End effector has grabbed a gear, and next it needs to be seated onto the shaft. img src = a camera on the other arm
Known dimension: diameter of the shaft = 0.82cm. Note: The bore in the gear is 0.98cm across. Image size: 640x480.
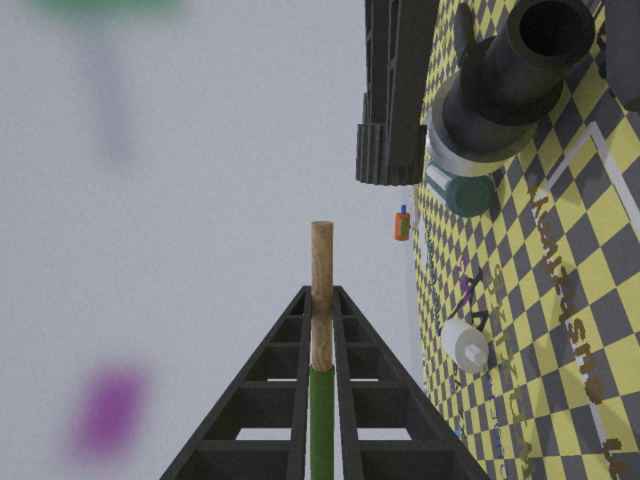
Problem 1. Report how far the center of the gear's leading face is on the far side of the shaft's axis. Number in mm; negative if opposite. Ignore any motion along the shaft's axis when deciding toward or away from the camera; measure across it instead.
4.5

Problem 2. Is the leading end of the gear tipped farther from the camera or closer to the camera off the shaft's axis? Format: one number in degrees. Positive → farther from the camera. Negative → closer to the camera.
7

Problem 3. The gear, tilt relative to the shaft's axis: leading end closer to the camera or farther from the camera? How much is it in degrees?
Farther, 7°
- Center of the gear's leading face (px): [388, 180]
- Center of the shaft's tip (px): [322, 222]
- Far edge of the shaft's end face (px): [323, 220]
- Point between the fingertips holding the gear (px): [388, 165]
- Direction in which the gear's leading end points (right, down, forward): [0.00, 0.94, 0.33]
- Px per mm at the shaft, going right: 2.7
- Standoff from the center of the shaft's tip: 15.3 mm
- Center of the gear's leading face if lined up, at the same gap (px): [322, 180]
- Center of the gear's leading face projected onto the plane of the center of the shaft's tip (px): [386, 221]
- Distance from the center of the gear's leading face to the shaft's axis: 24.1 mm
